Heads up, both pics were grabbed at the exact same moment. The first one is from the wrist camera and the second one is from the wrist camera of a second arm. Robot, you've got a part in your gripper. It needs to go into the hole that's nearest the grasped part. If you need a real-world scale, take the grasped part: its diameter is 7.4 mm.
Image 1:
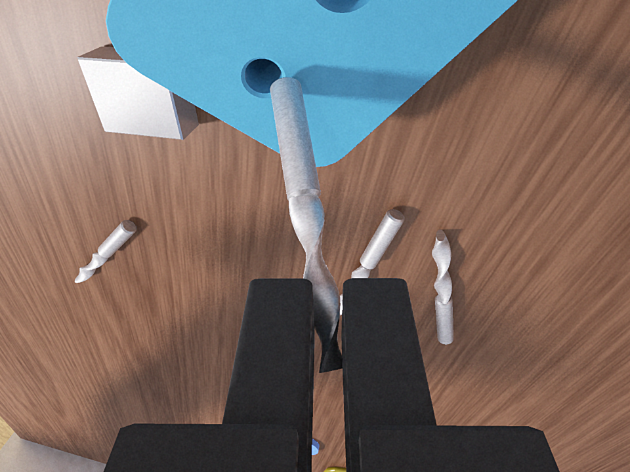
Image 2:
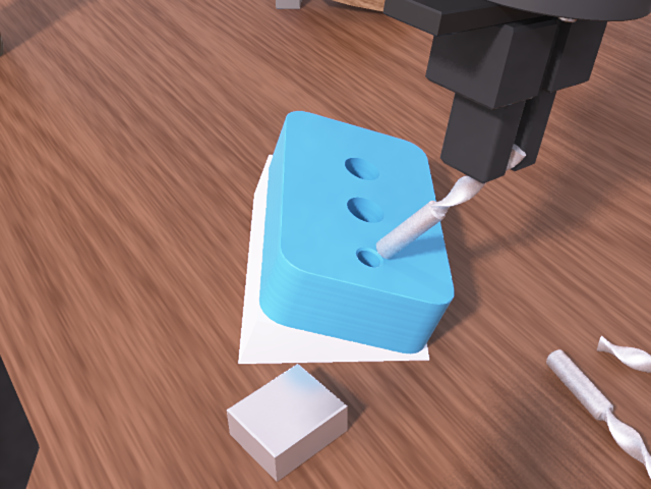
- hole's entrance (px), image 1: (263, 78)
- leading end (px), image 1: (285, 85)
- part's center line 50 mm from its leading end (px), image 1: (320, 293)
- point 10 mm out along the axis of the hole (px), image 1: (262, 103)
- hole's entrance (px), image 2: (369, 257)
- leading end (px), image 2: (382, 250)
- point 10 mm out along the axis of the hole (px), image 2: (379, 236)
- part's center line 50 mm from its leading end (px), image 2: (482, 175)
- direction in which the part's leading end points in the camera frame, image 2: [-0.60, 0.49, 0.64]
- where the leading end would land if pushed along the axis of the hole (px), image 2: (380, 255)
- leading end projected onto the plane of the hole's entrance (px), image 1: (285, 80)
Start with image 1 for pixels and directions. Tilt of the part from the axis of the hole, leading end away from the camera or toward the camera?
toward
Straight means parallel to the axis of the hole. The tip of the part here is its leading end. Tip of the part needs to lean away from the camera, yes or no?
Yes
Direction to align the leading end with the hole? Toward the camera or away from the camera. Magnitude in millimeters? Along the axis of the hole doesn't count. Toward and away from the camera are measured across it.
toward, 0.1 mm
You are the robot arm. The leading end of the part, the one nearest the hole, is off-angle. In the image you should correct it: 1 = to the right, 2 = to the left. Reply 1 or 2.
1
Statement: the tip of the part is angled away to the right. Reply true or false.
false
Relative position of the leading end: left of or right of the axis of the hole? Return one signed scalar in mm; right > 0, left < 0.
5.2
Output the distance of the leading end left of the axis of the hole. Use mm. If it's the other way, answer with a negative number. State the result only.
-5.2
